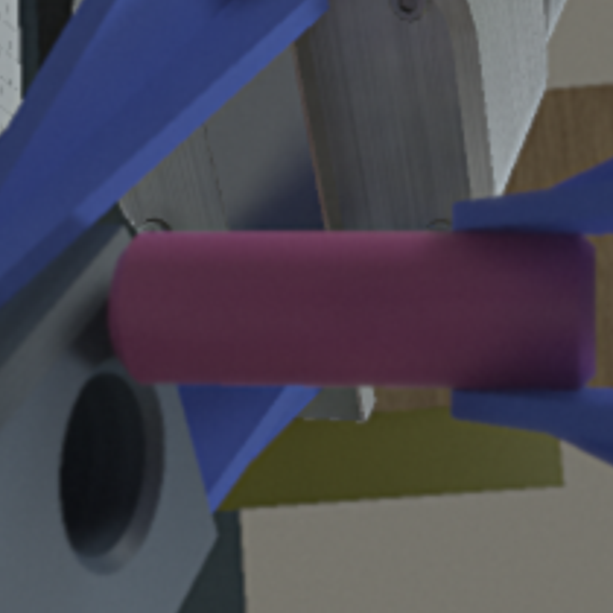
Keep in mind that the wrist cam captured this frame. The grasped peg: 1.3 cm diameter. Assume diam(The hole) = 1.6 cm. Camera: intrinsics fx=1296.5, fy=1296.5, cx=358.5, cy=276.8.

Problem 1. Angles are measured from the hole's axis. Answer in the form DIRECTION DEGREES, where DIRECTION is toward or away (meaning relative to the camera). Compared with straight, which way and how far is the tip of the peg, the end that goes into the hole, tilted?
toward 9
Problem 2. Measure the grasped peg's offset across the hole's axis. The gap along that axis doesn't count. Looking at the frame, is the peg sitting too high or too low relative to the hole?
Too high
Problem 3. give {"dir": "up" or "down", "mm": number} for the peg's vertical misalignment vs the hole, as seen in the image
{"dir": "up", "mm": 13.5}
